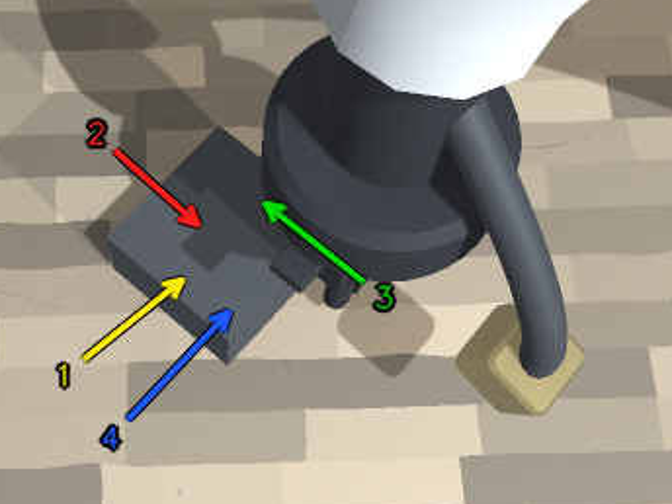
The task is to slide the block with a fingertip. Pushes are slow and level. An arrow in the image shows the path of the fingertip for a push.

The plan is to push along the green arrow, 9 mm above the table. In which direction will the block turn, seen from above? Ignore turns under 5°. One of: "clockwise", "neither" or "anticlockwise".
anticlockwise
